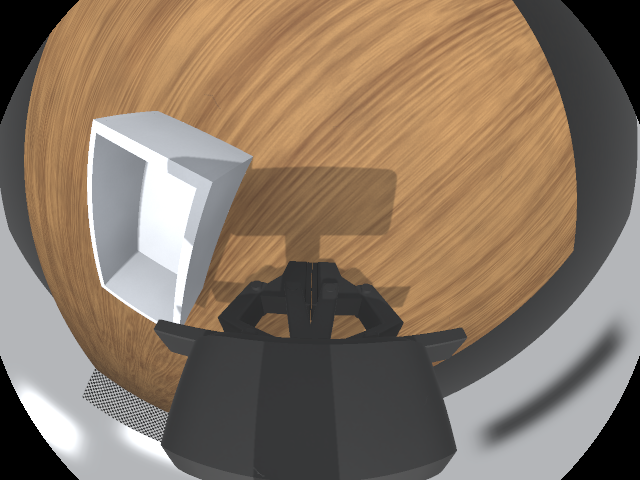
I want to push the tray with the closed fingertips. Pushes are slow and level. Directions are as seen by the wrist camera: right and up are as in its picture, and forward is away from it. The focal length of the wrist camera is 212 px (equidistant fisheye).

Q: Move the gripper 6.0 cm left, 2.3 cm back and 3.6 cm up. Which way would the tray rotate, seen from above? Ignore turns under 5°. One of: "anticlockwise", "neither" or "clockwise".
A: anticlockwise
